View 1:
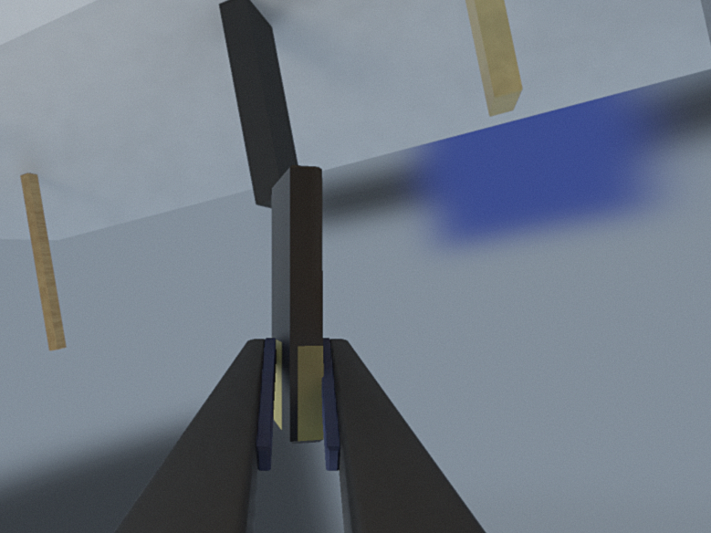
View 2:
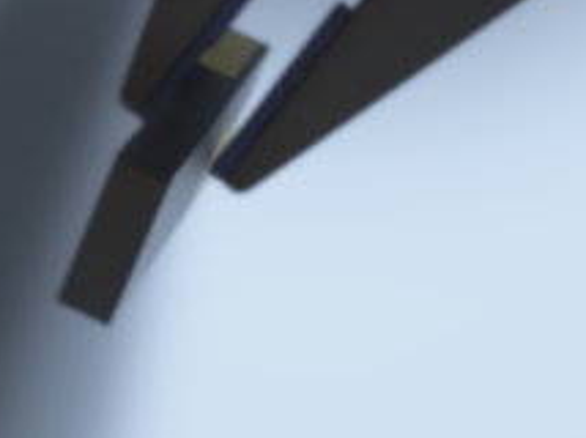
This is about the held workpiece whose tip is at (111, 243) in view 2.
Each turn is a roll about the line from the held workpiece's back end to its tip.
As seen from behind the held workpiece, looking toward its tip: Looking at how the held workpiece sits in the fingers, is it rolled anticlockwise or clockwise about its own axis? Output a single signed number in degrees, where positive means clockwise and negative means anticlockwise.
13.5
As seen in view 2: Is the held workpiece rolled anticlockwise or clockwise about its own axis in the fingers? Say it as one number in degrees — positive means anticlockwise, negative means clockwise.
13.5
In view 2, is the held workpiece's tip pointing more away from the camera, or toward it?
toward
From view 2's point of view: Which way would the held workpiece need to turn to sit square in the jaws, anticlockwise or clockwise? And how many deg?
clockwise, 13.5 degrees
